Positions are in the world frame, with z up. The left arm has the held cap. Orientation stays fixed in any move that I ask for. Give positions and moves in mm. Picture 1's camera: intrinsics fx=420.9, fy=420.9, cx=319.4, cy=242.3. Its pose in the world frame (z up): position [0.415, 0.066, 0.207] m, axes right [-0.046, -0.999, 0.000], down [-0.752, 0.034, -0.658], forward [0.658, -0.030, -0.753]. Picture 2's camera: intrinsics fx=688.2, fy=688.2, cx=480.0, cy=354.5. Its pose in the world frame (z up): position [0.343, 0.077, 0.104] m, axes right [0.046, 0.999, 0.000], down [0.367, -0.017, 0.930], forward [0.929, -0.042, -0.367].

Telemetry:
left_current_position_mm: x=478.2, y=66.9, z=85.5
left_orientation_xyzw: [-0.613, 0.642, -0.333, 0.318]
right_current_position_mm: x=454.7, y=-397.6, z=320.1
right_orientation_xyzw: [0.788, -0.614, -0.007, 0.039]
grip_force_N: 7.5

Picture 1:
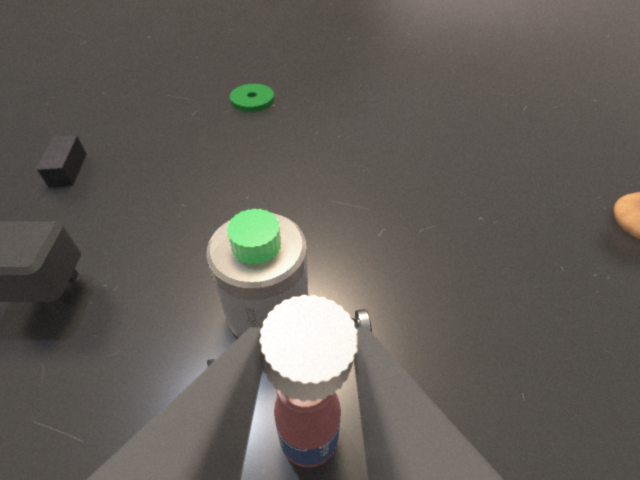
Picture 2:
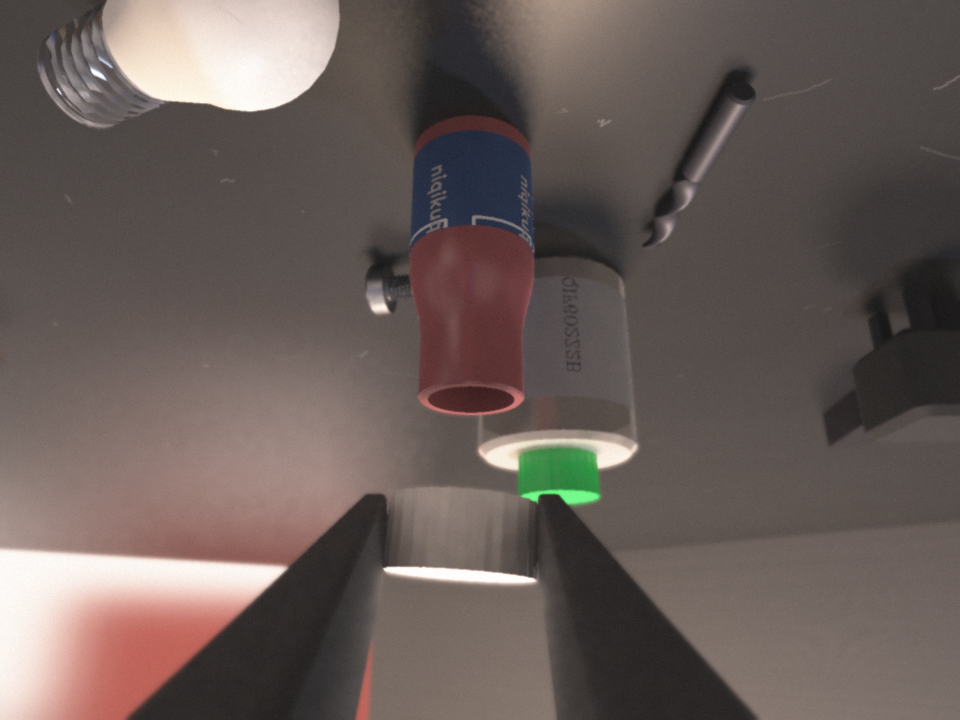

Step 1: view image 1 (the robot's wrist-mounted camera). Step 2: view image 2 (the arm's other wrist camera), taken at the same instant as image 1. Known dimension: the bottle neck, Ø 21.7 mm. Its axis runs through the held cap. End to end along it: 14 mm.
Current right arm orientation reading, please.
[0.788, -0.614, -0.007, 0.039]
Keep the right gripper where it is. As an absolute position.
x=454.7, y=-397.6, z=320.1
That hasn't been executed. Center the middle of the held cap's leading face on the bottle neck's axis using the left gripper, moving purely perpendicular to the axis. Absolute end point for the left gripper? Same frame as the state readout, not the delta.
x=478.8, y=68.0, z=85.5
